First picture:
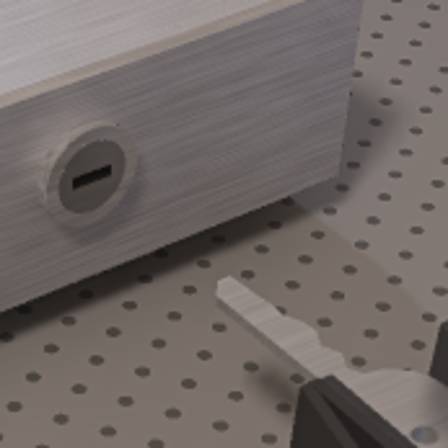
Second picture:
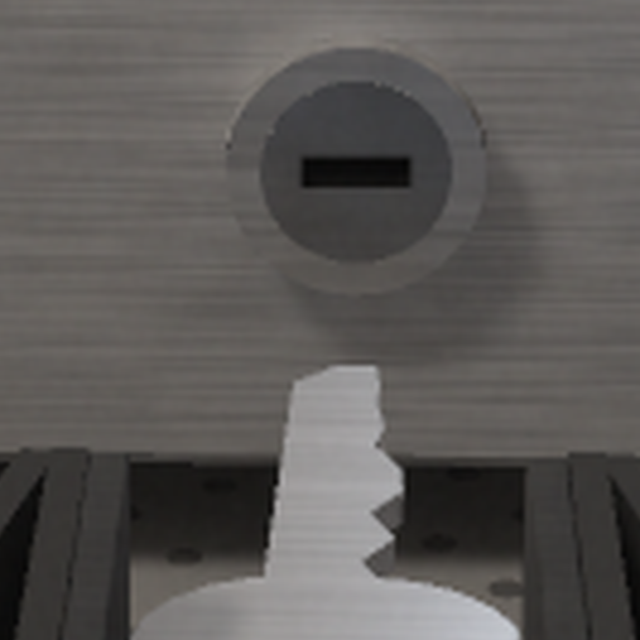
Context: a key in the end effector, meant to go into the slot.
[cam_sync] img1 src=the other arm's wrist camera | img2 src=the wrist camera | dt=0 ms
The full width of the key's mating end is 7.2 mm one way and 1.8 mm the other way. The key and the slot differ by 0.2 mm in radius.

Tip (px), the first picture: x=223, y=283
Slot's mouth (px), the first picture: x=92, y=176
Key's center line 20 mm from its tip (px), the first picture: x=305, y=348
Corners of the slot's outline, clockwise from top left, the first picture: x=72, y=178, x=111, y=163, x=111, y=175, x=72, y=190
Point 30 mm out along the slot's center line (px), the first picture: x=205, y=269
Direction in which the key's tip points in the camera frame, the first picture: [-0.52, -0.58, 0.63]
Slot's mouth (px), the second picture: x=356, y=172
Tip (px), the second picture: x=357, y=380
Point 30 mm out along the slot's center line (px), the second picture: x=357, y=351
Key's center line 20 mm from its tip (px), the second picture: x=343, y=516
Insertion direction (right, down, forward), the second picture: [-0.01, -0.21, 0.98]
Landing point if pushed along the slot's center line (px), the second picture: x=356, y=169
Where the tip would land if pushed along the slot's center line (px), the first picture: x=92, y=175
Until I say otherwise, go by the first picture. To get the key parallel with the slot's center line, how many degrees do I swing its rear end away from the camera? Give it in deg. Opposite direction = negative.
4
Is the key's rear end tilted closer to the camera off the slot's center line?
Yes
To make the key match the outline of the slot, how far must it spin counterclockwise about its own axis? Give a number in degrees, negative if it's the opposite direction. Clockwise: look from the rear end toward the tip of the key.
0
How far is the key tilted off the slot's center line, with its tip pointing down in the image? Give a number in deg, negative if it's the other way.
0
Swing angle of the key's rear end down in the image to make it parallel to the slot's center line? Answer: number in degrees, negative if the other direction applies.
0
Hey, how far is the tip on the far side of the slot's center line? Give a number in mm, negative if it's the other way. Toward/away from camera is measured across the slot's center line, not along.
-0.1
